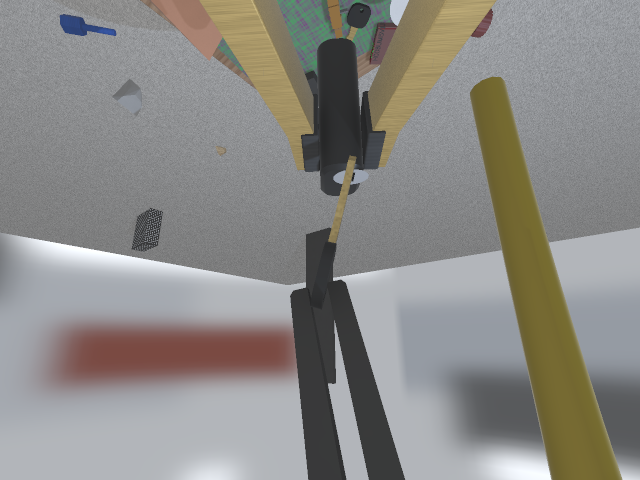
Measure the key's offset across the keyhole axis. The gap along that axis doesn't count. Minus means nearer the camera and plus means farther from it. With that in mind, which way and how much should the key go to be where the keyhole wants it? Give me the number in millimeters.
+18.0 mm
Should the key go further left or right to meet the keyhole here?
left
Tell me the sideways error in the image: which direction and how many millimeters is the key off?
Right, 1.1 mm
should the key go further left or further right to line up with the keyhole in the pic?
further left
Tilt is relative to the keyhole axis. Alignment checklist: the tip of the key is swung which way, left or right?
right
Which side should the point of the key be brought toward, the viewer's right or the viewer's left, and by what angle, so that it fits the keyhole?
The viewer's left, 15°
